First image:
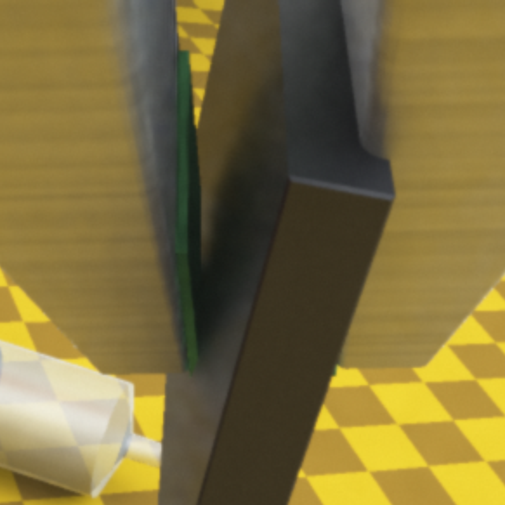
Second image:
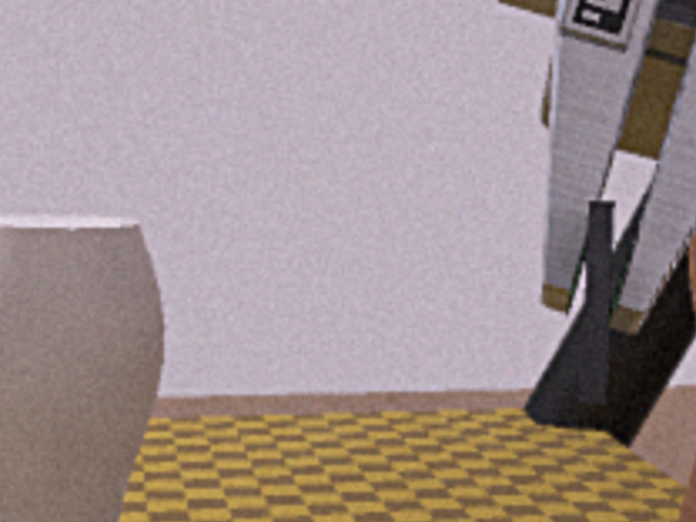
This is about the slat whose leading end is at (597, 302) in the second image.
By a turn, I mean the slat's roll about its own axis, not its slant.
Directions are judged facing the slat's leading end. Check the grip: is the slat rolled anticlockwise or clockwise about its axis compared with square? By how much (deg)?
14° anticlockwise

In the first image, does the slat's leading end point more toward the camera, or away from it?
Away

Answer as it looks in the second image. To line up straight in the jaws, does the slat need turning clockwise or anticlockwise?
Clockwise
